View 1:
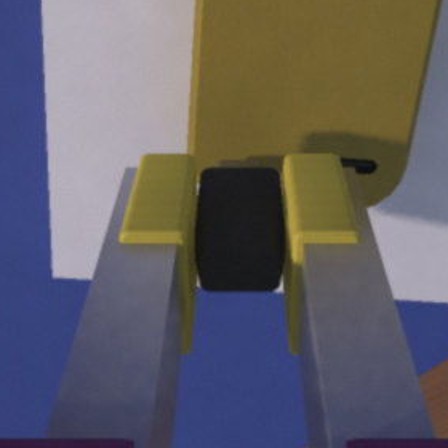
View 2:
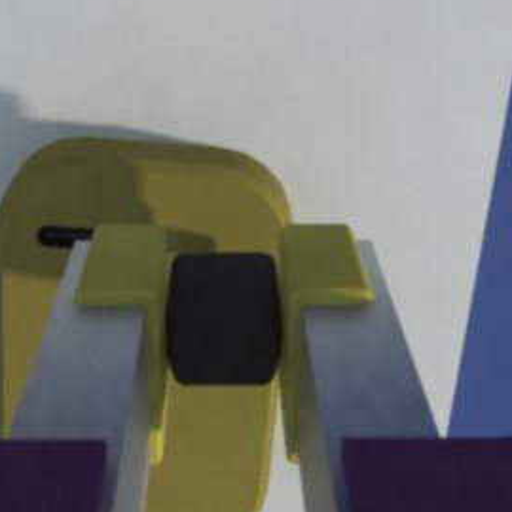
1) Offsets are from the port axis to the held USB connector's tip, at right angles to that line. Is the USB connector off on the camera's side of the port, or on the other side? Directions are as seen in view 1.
the camera's side
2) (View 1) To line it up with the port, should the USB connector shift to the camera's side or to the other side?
the other side
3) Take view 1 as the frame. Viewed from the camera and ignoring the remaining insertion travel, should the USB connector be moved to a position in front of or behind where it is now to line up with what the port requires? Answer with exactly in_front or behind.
behind
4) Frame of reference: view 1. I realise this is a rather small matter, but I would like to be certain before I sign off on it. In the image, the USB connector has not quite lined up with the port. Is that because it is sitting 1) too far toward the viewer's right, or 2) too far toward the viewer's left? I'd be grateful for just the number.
2
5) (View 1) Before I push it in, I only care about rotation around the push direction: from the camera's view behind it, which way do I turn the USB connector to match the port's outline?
Clockwise
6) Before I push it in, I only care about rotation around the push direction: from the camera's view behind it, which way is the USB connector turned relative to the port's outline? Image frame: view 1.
Counterclockwise
